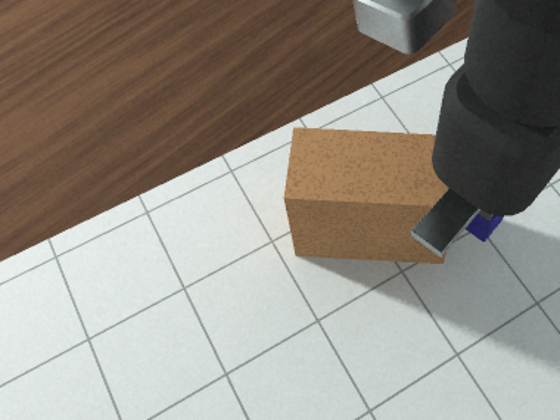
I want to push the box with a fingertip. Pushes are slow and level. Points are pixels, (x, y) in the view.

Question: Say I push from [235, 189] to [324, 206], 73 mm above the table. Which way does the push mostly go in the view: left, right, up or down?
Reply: right

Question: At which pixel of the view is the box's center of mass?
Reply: [372, 199]

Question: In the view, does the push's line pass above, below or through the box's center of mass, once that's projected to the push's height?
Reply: Below it

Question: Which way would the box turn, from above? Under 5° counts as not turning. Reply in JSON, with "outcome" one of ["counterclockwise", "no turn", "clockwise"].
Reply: {"outcome": "counterclockwise"}
